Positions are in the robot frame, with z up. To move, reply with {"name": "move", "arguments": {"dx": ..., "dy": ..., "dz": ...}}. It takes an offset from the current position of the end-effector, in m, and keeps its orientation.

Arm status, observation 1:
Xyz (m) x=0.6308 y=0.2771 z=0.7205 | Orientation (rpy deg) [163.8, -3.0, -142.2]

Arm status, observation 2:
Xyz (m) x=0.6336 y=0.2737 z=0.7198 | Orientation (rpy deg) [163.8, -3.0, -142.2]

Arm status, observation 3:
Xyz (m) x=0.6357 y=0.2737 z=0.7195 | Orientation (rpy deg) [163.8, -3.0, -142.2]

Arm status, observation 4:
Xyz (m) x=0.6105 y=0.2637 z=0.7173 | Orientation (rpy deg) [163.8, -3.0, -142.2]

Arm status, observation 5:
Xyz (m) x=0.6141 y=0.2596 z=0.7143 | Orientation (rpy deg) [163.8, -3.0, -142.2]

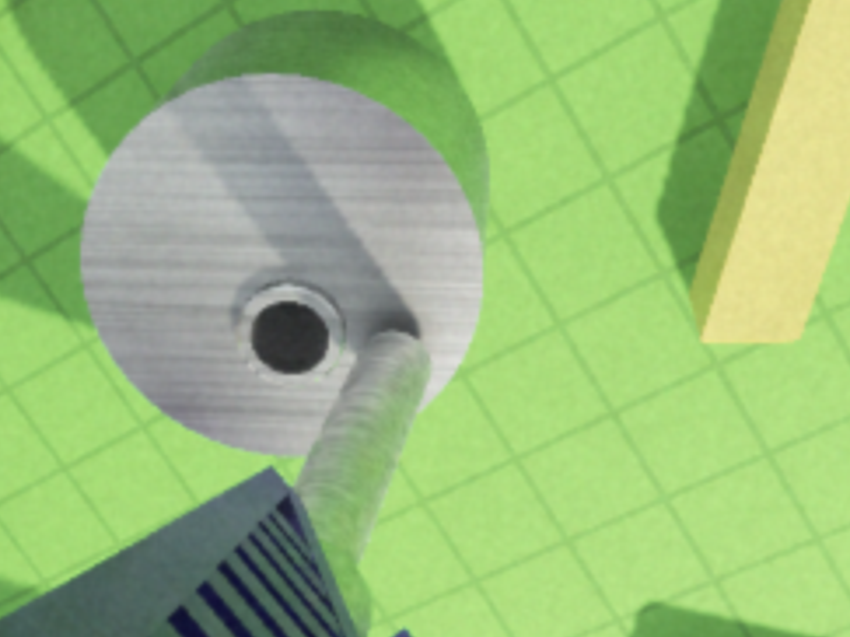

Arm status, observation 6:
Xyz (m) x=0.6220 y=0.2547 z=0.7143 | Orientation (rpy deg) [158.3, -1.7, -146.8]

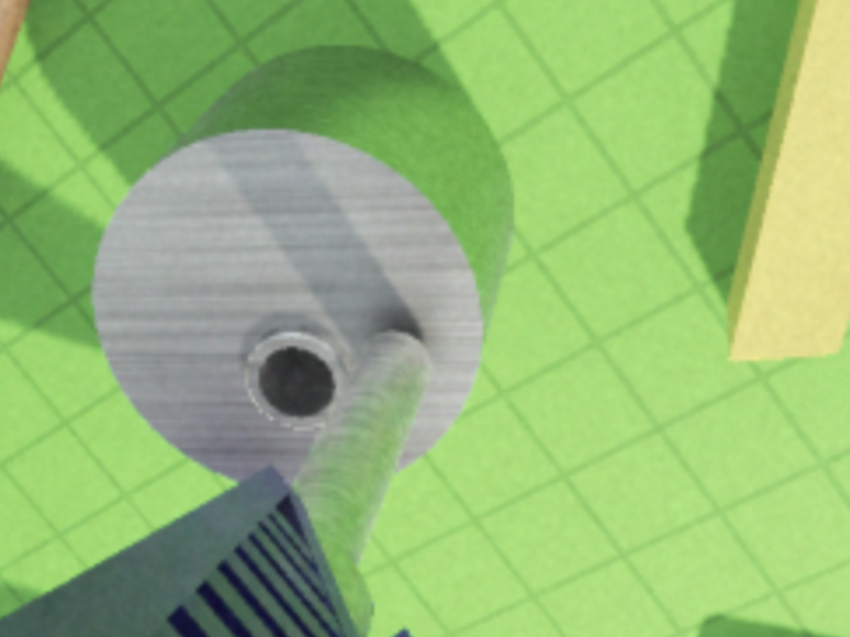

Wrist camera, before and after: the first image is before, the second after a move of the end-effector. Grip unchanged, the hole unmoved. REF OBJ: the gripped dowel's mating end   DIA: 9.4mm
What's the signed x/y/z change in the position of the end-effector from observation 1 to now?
x=-0.0088 y=-0.0224 z=-0.0062
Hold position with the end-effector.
{"name": "move", "arguments": {"dx": 0.0000, "dy": 0.0000, "dz": 0.0000}}
